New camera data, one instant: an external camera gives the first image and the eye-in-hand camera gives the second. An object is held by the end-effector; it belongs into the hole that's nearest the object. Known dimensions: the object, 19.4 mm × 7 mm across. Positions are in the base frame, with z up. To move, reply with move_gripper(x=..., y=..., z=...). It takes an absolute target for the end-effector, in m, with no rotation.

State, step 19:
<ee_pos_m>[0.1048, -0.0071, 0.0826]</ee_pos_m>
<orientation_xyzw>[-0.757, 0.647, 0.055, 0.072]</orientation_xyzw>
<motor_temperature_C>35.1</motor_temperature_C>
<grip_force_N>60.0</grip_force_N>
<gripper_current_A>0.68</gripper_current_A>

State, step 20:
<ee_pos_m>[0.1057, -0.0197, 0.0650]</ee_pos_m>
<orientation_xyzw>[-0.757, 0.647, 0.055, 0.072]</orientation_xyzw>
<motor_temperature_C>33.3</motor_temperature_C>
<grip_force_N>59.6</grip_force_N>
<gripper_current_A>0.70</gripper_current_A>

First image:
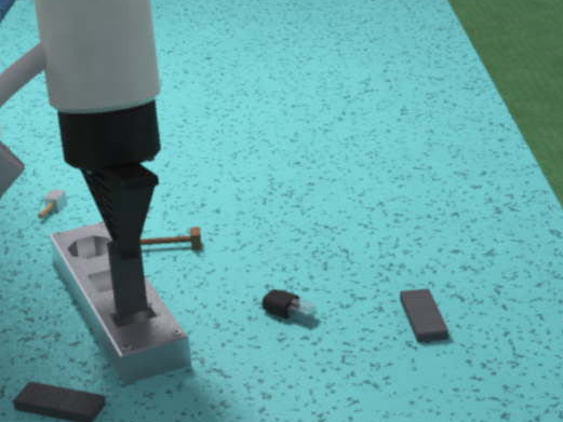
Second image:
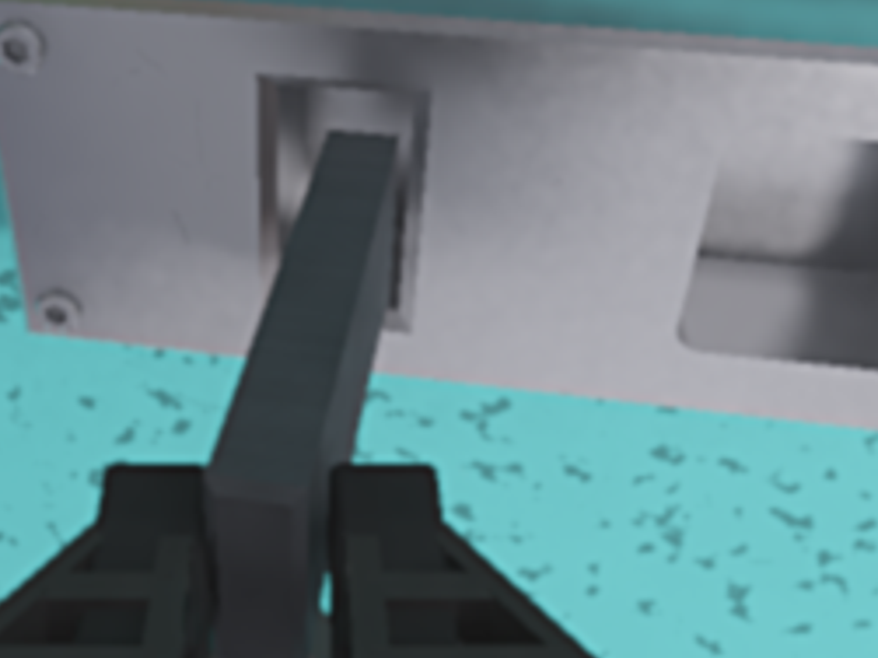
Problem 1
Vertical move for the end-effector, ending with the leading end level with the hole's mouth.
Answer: move_gripper(x=0.1057, y=-0.0197, z=0.0638)
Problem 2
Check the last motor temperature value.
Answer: 33.3 C
